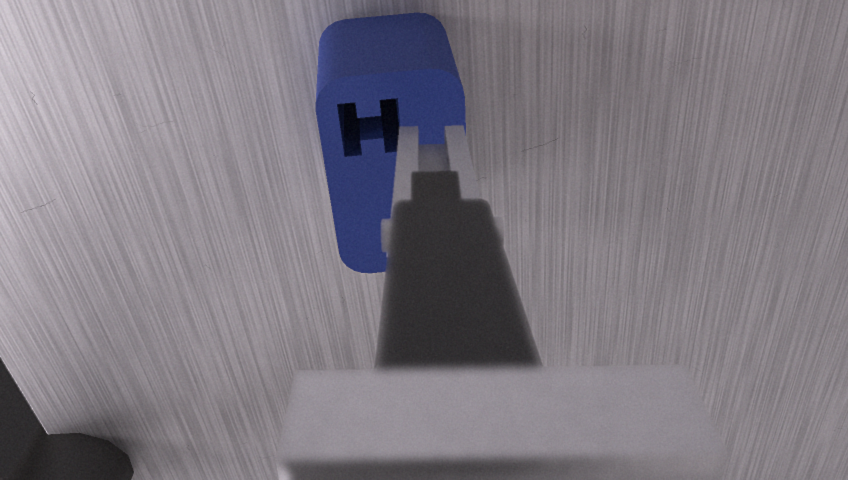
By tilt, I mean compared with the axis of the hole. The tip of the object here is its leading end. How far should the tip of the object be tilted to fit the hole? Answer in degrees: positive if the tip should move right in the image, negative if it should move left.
-3°
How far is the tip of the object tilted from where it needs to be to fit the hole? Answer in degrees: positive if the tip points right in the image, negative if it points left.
+3°
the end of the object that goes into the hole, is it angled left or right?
right
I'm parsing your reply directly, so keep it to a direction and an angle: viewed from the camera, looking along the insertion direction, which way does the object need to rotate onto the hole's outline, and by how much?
counterclockwise 4°
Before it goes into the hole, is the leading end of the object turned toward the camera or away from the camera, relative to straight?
away
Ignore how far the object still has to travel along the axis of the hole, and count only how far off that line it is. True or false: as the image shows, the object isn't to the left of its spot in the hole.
True
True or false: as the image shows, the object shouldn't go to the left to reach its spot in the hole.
False
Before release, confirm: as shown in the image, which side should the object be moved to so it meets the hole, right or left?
Left
